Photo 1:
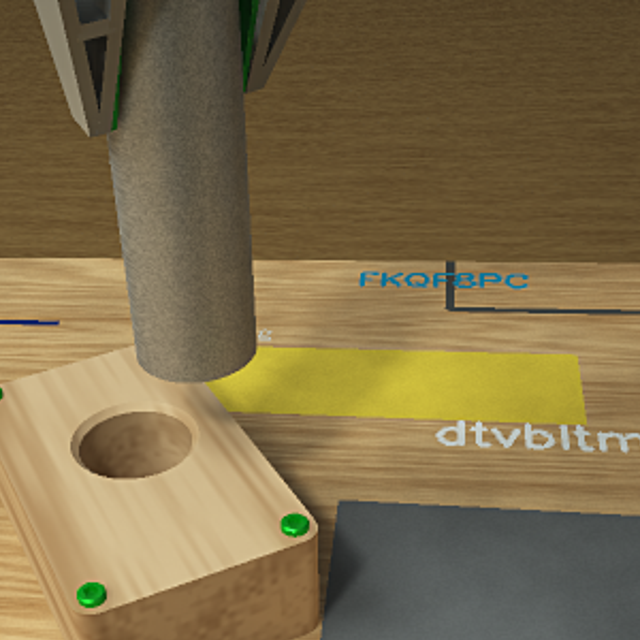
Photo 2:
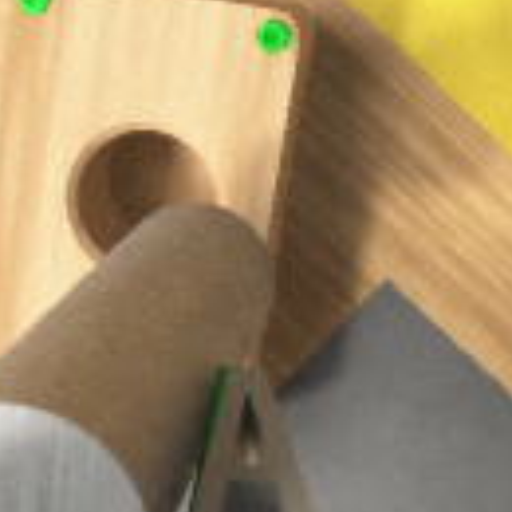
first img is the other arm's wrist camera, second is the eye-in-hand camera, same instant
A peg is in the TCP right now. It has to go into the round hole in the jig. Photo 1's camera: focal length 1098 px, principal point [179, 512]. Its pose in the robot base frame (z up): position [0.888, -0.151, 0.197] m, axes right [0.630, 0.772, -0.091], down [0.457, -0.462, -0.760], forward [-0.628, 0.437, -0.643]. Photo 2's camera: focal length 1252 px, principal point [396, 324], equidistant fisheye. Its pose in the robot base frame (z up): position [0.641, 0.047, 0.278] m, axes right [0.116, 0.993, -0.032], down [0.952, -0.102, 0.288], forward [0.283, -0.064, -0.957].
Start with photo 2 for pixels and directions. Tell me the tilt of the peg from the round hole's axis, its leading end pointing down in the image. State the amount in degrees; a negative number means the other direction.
0.0
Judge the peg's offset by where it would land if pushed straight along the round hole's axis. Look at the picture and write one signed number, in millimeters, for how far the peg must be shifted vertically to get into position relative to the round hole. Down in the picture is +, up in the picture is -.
-10 mm
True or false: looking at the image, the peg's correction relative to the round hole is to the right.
False
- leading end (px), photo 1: [196, 349]
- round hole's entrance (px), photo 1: [134, 438]
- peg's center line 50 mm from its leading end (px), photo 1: [178, 159]
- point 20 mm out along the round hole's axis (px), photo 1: [125, 376]
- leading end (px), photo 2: [196, 280]
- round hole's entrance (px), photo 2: [143, 203]
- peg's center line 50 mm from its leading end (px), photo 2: [137, 362]
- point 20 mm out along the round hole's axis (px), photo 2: [121, 222]
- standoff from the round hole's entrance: 26 mm
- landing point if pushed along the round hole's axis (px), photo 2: [219, 248]
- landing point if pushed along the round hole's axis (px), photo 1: [204, 432]
